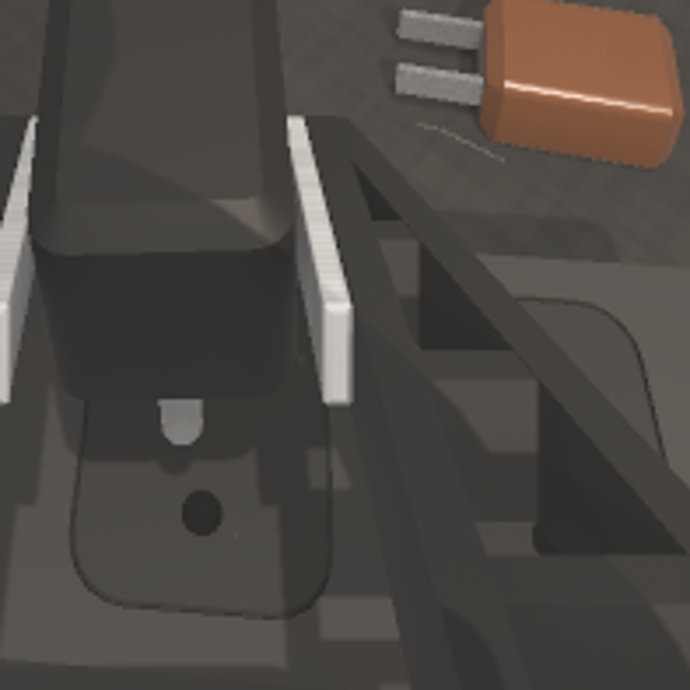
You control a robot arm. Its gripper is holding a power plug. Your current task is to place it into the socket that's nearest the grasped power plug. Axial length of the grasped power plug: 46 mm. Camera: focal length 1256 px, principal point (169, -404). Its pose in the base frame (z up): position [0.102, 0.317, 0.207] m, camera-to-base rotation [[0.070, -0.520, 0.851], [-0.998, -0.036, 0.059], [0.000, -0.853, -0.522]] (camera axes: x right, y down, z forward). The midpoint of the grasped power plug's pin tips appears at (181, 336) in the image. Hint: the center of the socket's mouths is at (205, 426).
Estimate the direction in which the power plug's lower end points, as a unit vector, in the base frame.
[-0.01, -0.05, -1.00]
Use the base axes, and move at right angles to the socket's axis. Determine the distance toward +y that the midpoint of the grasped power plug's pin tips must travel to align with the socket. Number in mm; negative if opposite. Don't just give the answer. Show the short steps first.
Move to the right ≈ 3.1 mm, along [0.03, -1.00, 0.00]
Move away from the viewer ≈ 1.4 mm, along [1.00, 0.03, 0.00]
y: 3.1 × -1.0 + 1.4 × 0.03 = -3.1 mm
Answer: -3.1
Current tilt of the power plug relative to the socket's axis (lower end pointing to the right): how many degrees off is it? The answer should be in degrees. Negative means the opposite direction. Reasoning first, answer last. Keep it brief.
Lower end at (181, 336)
30 mm back along its center line: (168, 174)
If it were straight, that would be at (183, 176)
The difference has a component of 15.2 px to the left
At about 9.75 px/mm, that's 15.2 / 9.75 = 1.6 mm
Its top leans asin(1.6 / 30) = 3° that way, so its lower end points to the right
Answer: +3
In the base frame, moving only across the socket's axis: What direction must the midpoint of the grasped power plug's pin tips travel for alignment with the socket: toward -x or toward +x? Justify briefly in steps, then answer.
Move to the right ≈ 3.1 mm, along [0.03, -1.00, 0.00]
Move away from the viewer ≈ 1.4 mm, along [1.00, 0.03, 0.00]
x: 3.1 × 0.03 + 1.4 × 1.0 = 1.5 mm
Answer: +x
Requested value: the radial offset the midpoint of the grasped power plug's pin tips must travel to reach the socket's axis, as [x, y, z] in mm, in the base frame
[1.5, -3.0, 0.0]
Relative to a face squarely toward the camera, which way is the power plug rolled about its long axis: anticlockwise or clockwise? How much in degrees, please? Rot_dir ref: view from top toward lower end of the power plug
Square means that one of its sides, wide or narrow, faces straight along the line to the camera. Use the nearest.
clockwise, 4 degrees
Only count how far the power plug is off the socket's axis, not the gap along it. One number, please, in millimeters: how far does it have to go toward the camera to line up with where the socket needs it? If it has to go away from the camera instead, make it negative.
-1.4 mm
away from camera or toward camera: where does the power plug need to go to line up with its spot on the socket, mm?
away from camera, 1.4 mm
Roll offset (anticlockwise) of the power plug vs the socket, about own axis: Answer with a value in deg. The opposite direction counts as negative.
+4
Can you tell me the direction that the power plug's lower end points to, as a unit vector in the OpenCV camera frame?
[0.05, 0.86, 0.51]
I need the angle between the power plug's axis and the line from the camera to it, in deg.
29 degrees
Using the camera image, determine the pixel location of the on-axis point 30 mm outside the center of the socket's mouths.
(209, 291)
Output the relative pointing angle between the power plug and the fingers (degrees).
59 degrees
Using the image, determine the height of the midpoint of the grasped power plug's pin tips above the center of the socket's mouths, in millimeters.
23.0 mm
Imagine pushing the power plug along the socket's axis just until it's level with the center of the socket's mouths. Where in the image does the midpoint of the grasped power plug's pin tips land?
(180, 437)
